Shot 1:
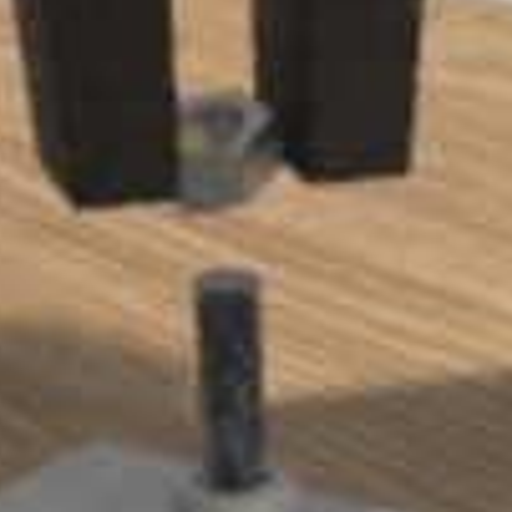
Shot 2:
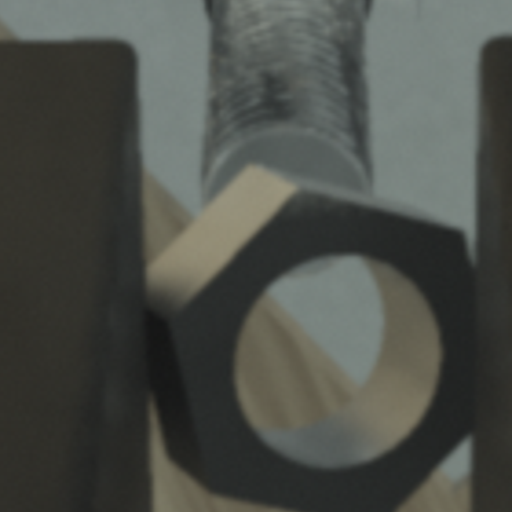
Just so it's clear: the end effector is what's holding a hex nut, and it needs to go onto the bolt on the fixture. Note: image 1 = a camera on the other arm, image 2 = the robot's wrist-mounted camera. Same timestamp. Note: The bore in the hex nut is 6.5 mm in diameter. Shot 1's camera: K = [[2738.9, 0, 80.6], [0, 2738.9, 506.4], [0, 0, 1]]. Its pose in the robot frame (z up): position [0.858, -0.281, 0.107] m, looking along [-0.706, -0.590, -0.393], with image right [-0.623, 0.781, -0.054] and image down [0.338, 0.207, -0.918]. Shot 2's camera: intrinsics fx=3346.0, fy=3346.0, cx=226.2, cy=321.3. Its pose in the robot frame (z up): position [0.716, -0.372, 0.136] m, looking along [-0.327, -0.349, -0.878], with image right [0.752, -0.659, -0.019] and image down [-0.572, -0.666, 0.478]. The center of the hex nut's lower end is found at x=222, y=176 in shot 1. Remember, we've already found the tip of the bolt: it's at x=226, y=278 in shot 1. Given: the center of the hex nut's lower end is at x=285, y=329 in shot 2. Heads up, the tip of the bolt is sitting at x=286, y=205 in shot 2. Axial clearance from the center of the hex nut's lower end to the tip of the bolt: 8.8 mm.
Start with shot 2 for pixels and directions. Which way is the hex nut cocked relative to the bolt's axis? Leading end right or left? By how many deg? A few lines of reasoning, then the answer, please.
Leading end at x=285, y=329
10 mm back along its center line: x=394, y=396
If it were straight, that would be at x=284, y=495
The difference has a component of 108.4 px right
At about 34.66 px/mm, that's 108.4 / 34.66 = 3.1 mm
Its rear end leans asin(3.1 / 10) = 18° that way, so its leading end points left
Final answer: left, 18 degrees

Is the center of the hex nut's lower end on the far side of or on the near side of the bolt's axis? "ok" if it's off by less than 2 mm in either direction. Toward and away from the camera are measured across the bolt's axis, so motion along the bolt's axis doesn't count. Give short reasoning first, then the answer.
Shot 2: leading end at x=285, y=329, bolt at x=286, y=205
Shot 1: leading end at x=222, y=176, bolt at x=226, y=278
Let g be the gap along the axis, d the offset away from shot 2's camera, and s the offset to the right in shot 2
s ≈ 0.0 mm
In shot 2 it looks 3.9 mm out along the axis: 0.45 g + 0.89 d = 3.9
In shot 1 it looks 8.3 mm out along the axis: 0.95 g + 0.31 d - 0.07 s = 8.3
Solving: g = 8.8 mm, d = 0.0 mm
Final answer: ok

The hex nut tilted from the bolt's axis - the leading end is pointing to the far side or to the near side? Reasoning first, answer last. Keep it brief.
Leading end at x=285, y=329
10 mm back along its center line: x=394, y=396
If it were straight, that would be at x=284, y=495
The difference has a component of 83.1 px to the near side
At about 29.81 px/mm, that's 83.1 / 29.81 = 2.8 mm
Its rear end leans asin(2.8 / 10) = 16° that way, so its leading end points to the far side
Final answer: far side

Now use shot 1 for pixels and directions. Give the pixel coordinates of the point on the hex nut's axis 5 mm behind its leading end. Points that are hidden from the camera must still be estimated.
x=205, y=129

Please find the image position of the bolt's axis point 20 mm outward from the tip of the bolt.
x=218, y=42

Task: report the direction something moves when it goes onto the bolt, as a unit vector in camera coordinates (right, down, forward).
[0.05, 0.92, 0.39]

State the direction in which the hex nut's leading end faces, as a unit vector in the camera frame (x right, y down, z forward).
[0.31, 0.69, 0.66]

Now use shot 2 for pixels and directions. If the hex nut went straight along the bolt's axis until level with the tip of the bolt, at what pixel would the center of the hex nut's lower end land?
x=286, y=204

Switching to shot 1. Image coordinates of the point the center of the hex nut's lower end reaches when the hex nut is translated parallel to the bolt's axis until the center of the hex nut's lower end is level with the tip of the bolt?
x=226, y=278
